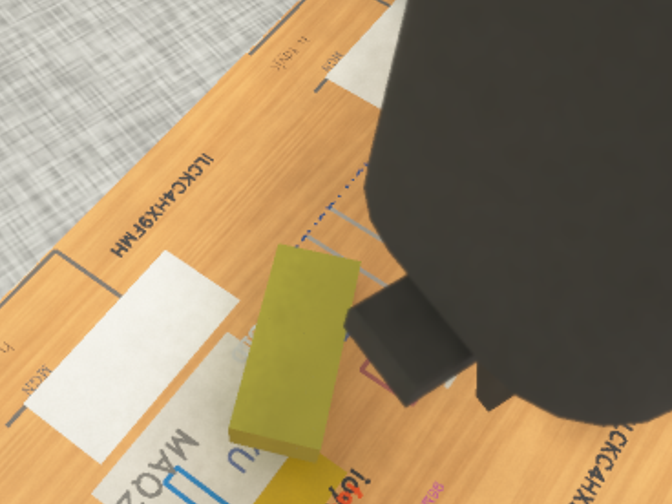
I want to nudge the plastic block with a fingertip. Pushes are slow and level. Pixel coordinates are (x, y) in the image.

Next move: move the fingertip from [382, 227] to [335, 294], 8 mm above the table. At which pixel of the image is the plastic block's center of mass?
[296, 349]

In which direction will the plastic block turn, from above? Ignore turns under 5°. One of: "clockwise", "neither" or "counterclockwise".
neither
